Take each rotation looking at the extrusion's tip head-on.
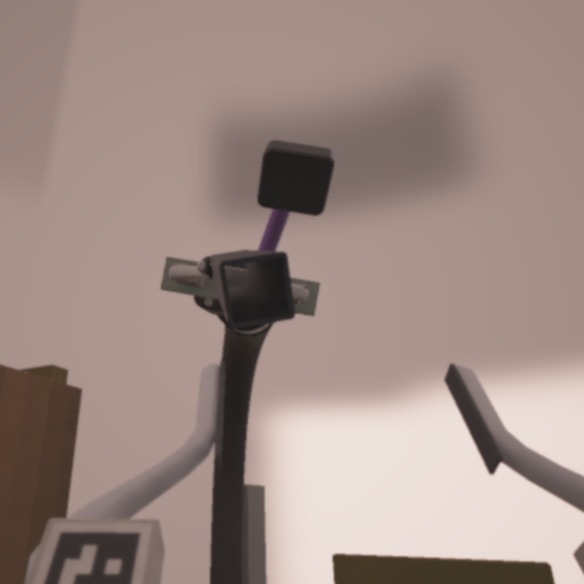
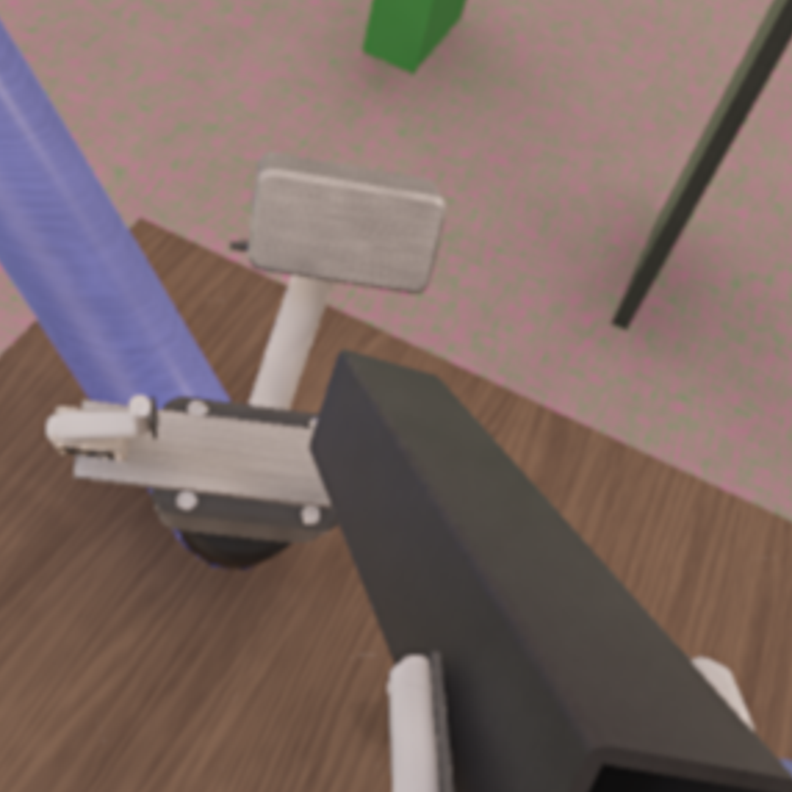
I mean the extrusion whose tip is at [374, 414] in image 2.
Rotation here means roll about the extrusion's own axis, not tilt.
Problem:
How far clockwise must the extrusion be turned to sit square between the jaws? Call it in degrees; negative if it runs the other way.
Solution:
18
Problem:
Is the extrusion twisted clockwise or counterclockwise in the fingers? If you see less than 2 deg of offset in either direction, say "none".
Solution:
counterclockwise
